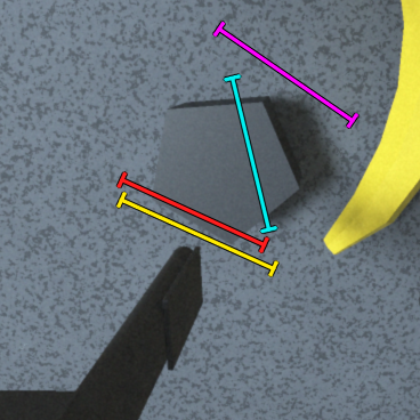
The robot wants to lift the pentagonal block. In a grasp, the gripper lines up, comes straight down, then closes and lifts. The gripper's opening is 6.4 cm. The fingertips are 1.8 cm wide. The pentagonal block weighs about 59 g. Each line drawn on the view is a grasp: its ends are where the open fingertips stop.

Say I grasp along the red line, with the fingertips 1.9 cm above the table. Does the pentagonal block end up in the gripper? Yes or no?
Yes
